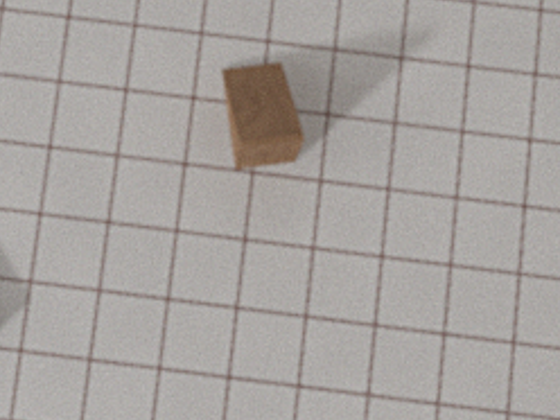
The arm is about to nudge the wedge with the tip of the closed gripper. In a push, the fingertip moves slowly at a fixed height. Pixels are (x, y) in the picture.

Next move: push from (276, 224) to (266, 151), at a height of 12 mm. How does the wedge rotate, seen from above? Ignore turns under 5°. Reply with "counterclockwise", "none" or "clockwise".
none
